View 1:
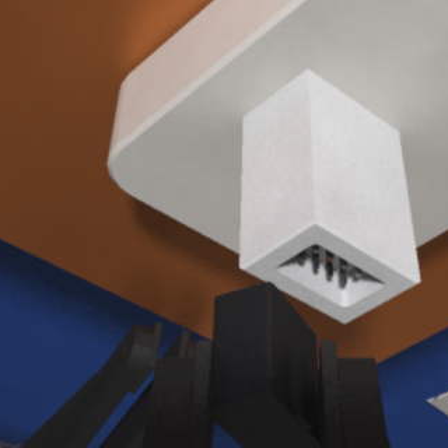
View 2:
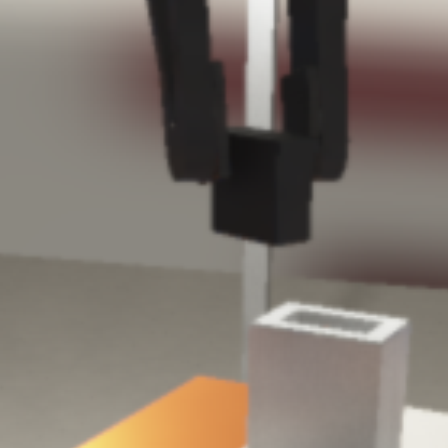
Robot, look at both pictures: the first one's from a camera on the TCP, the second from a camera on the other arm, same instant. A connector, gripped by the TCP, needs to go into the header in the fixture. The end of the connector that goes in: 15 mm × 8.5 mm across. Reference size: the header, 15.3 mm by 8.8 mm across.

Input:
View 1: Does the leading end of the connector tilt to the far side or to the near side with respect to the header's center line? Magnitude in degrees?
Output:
0°

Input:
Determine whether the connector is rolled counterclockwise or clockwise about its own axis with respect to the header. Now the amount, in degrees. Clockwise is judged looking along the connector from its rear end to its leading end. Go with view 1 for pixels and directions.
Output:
22° clockwise

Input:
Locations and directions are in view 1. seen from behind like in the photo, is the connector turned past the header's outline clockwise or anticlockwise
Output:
clockwise

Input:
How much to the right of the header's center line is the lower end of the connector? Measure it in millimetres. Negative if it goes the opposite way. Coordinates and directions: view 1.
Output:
-9.2

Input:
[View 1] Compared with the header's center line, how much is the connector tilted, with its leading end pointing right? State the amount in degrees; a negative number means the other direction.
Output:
0

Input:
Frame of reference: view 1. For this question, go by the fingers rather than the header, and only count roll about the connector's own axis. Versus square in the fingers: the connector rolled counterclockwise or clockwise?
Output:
Counterclockwise

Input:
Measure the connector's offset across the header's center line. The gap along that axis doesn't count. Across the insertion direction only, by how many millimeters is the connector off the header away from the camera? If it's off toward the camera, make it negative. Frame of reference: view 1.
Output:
-9.0 mm

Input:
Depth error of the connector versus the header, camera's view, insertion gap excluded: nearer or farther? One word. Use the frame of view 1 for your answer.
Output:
nearer
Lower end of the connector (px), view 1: x=266, y=316
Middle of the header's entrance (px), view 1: x=330, y=276
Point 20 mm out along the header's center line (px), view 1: x=338, y=406
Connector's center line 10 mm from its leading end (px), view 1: x=266, y=387
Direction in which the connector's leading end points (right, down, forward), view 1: [0.00, -0.66, 0.76]
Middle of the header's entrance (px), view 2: x=331, y=321
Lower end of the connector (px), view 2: x=260, y=236
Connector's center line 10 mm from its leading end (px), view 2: x=261, y=171
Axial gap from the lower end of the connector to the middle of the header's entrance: 11.9 mm
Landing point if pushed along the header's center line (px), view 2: x=258, y=310
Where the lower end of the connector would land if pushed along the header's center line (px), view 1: x=266, y=241
